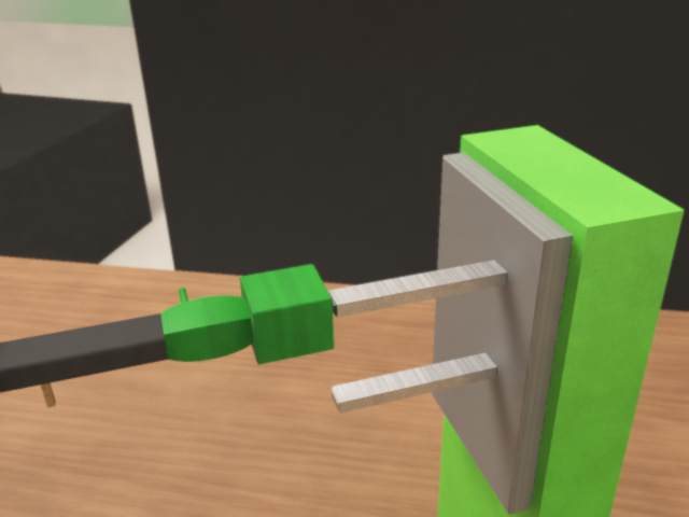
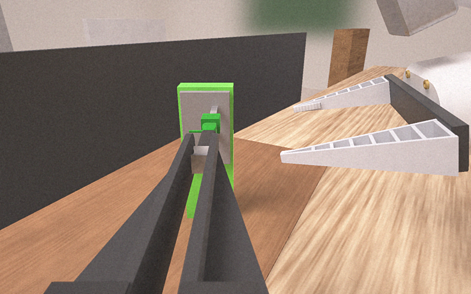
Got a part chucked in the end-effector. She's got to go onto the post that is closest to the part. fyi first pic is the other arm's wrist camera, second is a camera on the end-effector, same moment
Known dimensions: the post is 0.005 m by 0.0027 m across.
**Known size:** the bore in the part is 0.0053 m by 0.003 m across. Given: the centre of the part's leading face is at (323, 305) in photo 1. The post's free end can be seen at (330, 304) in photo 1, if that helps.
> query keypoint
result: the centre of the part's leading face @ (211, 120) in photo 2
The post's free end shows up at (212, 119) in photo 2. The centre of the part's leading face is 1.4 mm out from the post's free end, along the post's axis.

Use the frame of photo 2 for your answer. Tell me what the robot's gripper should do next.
It's lined up and straight, so push it straight on.
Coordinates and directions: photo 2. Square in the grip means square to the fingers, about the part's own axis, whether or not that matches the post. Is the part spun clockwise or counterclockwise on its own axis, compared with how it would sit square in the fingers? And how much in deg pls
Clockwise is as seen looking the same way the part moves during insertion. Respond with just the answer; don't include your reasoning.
0.0°
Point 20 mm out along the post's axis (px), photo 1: (219, 325)
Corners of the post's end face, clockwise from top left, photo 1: (327, 294), (333, 306), (334, 314), (327, 302)
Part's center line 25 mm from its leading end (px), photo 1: (182, 332)
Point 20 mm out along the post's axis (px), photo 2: (209, 128)
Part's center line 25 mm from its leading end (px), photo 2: (209, 132)
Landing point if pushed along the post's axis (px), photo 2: (212, 119)
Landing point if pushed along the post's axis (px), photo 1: (330, 304)
